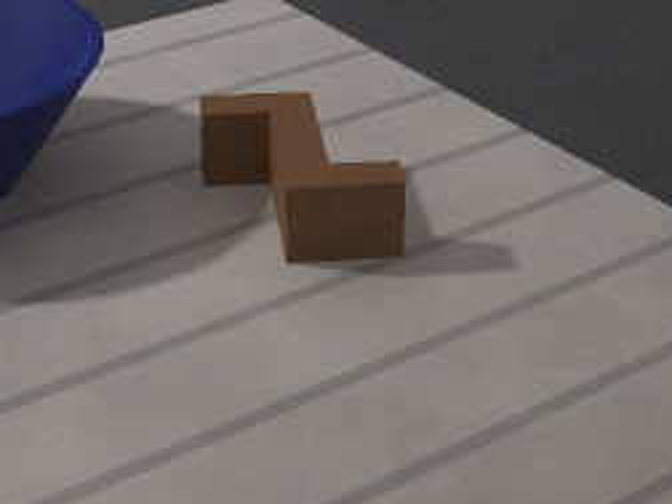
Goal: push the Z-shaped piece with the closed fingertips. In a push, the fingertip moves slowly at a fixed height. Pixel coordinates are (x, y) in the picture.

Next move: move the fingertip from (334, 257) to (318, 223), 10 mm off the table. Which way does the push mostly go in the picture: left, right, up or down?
up

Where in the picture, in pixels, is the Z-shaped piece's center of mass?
(298, 173)

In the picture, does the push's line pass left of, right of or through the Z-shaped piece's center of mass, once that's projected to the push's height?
Through it

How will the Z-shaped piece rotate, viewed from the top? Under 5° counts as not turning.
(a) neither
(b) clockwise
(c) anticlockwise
a
